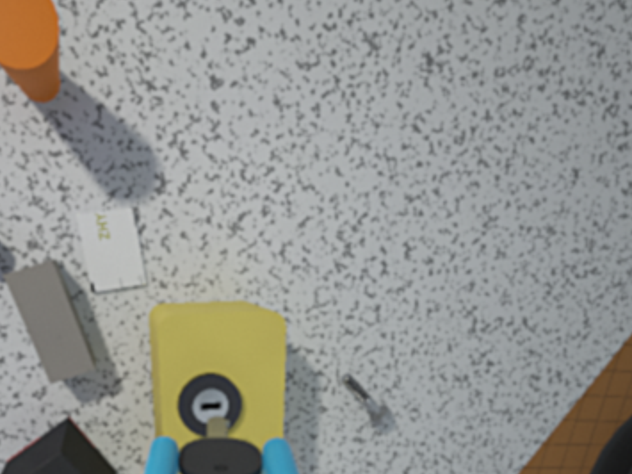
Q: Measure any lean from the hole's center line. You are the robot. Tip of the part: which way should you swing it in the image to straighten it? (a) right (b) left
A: b
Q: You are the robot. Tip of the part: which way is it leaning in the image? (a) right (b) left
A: a
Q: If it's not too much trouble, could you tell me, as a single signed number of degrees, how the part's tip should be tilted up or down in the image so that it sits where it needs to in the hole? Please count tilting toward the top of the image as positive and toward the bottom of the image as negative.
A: -4.8°
